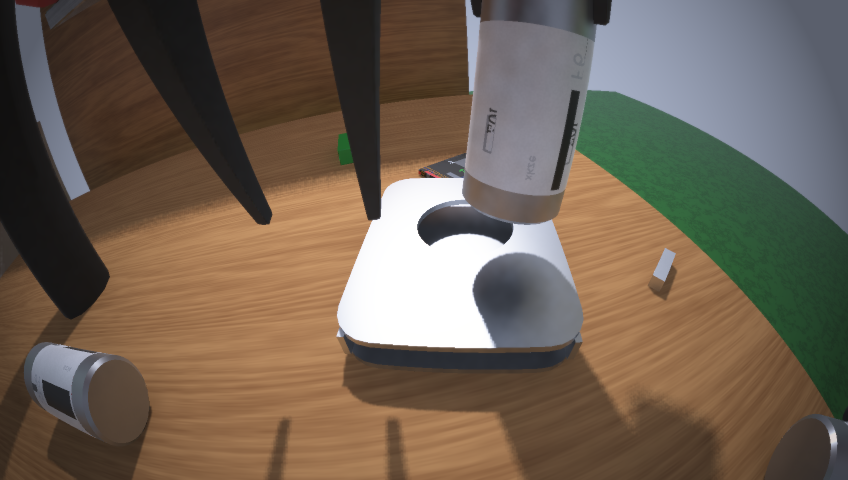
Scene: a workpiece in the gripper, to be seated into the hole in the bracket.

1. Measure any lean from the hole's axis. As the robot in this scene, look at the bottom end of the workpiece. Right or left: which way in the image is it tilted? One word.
left
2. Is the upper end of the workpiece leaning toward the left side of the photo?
No
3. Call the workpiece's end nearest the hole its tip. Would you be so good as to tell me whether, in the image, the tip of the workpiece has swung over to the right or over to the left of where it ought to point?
It has swung 7° over to the left.
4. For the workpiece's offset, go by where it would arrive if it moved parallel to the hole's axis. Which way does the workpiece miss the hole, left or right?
right
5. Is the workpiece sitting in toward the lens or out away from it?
in
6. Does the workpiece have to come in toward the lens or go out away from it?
out
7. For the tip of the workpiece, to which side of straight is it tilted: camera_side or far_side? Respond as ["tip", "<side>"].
["tip", "camera_side"]
